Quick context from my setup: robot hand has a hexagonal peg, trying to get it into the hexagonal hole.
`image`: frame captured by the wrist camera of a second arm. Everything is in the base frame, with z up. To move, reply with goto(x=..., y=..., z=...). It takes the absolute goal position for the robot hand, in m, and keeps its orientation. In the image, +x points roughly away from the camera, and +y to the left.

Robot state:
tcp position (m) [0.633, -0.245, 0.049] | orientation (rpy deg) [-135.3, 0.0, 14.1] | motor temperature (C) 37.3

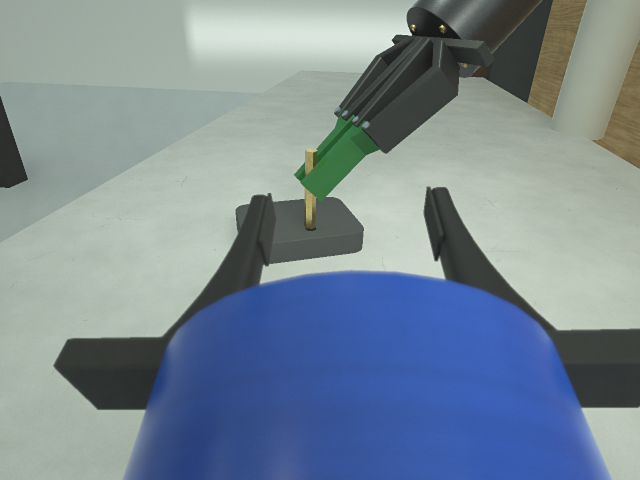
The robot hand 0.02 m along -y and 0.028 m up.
goto(x=0.633, y=-0.265, z=0.077)
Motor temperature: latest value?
37.3 C
